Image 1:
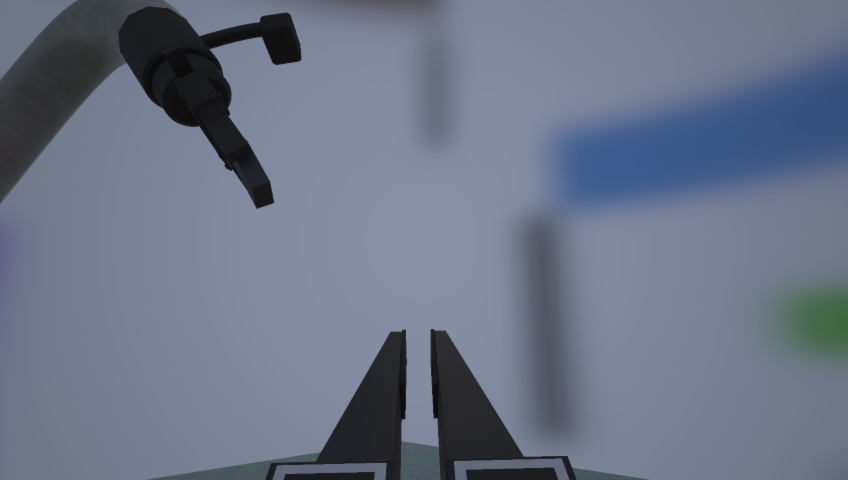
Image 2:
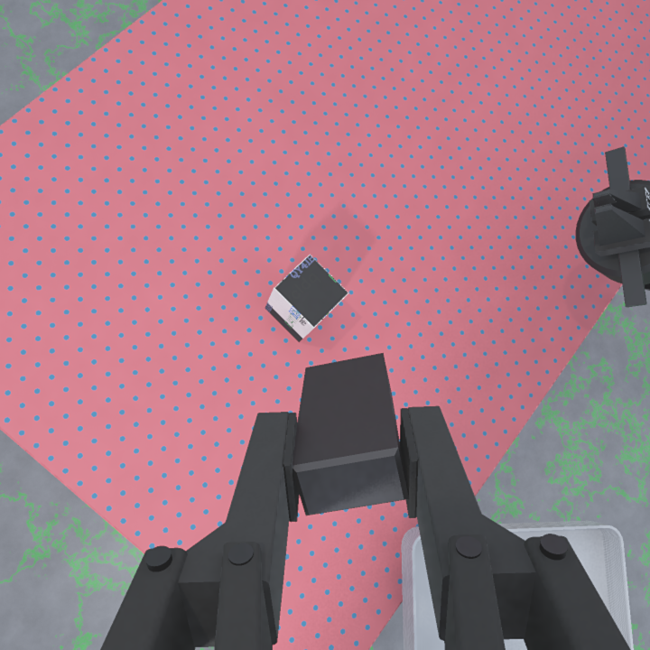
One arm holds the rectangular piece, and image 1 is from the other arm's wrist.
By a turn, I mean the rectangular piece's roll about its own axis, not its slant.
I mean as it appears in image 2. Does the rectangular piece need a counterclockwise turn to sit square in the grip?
No
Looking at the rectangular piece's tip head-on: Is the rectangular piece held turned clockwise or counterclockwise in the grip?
Clockwise
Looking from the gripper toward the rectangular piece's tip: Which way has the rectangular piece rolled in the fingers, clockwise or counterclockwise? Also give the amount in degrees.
Counterclockwise, 10°
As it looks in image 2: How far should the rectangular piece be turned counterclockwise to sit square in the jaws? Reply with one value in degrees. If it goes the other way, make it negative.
-10
